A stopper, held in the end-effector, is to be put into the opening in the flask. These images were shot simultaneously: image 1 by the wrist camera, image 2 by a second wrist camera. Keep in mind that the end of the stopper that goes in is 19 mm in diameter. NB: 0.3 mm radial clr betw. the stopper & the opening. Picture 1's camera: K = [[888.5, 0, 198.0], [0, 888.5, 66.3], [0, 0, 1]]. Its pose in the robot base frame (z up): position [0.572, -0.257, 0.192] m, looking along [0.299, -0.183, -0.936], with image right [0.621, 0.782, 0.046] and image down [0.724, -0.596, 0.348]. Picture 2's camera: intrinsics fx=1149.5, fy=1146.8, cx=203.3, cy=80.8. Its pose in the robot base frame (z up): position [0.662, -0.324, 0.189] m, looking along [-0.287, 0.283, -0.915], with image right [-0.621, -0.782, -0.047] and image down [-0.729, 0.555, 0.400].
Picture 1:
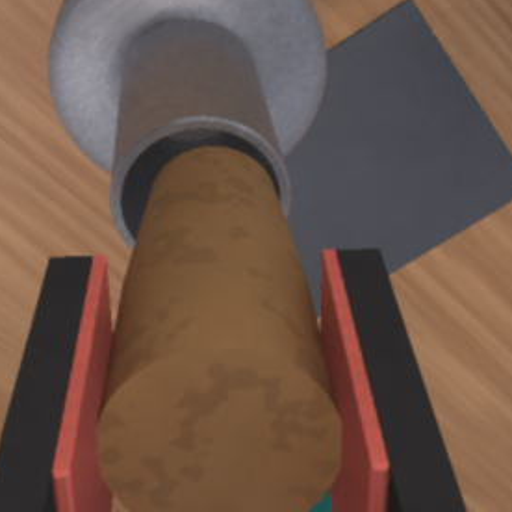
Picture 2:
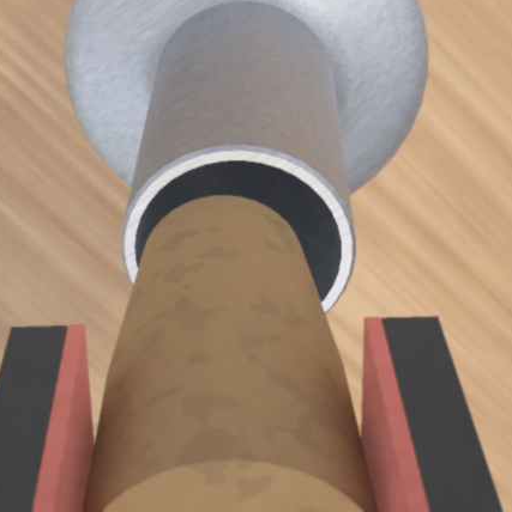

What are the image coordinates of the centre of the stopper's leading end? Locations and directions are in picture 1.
[212, 202]
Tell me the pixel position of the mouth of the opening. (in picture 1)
[200, 201]
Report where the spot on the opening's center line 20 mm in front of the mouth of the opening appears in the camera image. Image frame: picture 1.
[210, 297]
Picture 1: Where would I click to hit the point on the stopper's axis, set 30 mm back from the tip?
[217, 375]
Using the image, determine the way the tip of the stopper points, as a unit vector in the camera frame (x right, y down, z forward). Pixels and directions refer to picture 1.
[0.00, -0.37, 0.93]
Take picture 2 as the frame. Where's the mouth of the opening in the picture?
[237, 252]
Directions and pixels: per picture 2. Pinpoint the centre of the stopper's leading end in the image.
[222, 267]
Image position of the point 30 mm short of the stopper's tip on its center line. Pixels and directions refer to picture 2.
[229, 493]
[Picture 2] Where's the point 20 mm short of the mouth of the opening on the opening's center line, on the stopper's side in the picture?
[232, 387]
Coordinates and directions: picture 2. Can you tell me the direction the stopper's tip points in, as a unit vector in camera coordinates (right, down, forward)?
[0.00, -0.37, 0.93]
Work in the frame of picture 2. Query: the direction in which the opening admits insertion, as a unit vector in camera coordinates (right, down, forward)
[0.05, -0.40, 0.92]
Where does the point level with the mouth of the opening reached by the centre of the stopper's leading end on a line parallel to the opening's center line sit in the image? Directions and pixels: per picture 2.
[223, 257]
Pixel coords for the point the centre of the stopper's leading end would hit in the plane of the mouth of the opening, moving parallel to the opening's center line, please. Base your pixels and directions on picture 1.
[211, 195]
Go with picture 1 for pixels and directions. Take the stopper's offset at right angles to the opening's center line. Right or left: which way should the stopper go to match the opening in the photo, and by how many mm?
Left, 1.4 mm
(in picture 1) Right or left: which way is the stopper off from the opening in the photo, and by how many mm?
Right, 1.4 mm
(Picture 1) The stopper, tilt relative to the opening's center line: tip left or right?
right
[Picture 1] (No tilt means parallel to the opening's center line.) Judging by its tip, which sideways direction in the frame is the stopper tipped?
Right
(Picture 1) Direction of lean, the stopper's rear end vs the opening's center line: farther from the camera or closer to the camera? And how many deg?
farther, 1°
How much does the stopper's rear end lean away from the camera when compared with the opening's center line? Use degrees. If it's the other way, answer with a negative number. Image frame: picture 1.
1
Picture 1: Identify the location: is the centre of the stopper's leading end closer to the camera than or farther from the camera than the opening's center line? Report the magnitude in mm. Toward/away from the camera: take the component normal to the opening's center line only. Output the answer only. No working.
closer, 0.6 mm
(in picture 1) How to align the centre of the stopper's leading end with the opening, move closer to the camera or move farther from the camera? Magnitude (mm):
farther, 0.6 mm
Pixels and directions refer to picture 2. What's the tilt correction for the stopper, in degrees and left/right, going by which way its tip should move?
3° right
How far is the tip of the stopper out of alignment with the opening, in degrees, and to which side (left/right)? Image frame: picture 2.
3 degrees, left
